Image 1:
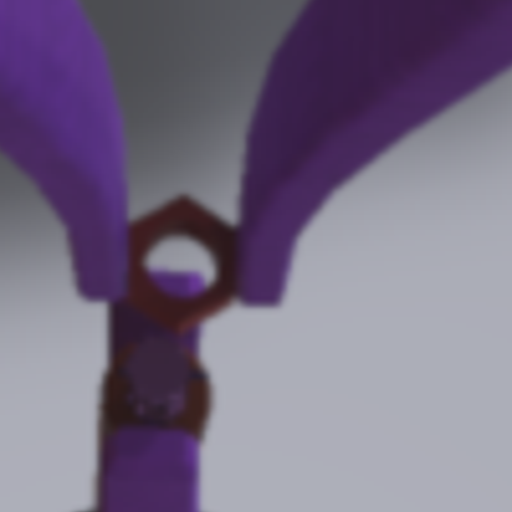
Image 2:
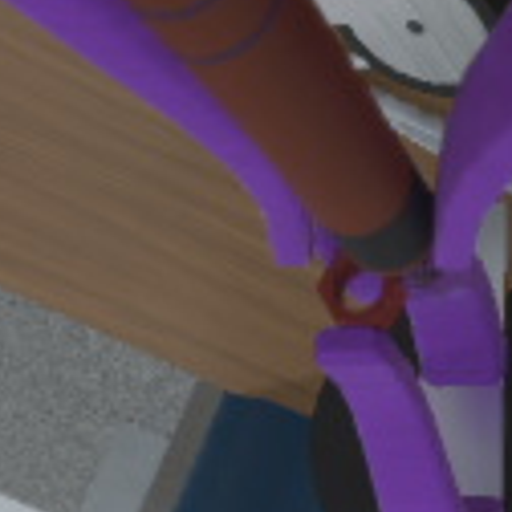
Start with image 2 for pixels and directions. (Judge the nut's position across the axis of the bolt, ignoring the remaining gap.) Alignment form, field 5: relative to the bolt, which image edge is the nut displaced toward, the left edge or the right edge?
Left edge

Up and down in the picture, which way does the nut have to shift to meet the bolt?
Up
